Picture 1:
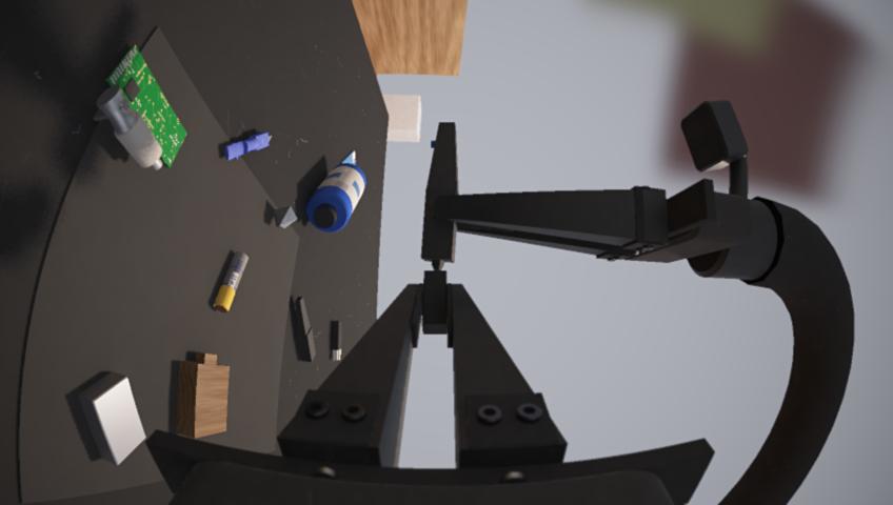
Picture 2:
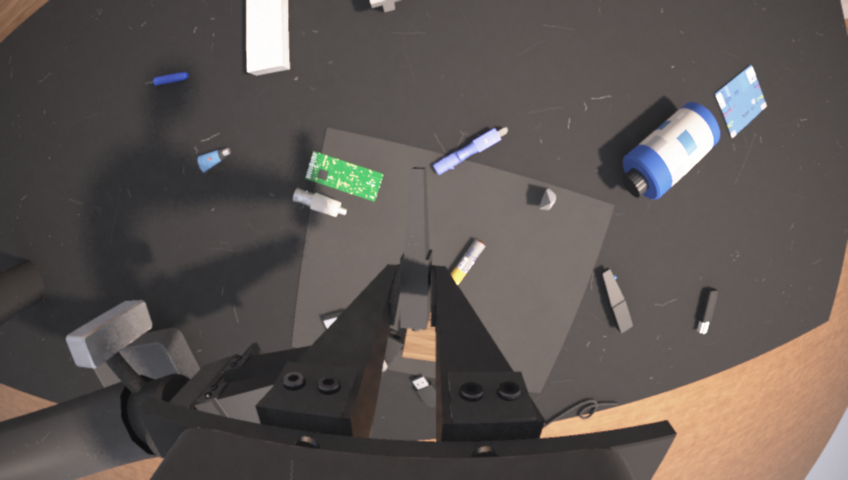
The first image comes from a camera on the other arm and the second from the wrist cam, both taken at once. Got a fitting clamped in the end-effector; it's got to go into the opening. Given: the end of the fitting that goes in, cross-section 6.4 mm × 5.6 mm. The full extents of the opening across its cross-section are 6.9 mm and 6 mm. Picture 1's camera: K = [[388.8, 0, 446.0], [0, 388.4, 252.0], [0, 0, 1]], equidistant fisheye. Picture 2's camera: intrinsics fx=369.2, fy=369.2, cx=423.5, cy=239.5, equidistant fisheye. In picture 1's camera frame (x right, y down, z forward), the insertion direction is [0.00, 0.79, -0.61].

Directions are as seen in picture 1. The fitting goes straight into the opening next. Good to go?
Not yet. Tilt the fitting's tail end 3° to the left and 30° further from the camera, pivoting on its tip. Twist it 7° anticlockwise, as seen from its tail end. Move the fitting 1 mm to the left and 7 mm nearer to the camera. Then slide it straight in.
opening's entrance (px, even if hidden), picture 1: (435, 276)
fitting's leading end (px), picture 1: (437, 270)
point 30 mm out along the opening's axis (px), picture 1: (436, 228)
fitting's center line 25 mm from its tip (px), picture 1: (440, 221)
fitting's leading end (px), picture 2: (415, 329)
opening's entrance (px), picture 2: (396, 335)
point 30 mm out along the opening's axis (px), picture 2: (426, 288)
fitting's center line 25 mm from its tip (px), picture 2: (416, 284)
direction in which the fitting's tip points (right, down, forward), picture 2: [-0.02, 0.96, 0.28]
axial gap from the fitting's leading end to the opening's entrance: 8 mm
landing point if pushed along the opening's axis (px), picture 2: (407, 342)
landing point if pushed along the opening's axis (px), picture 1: (437, 284)
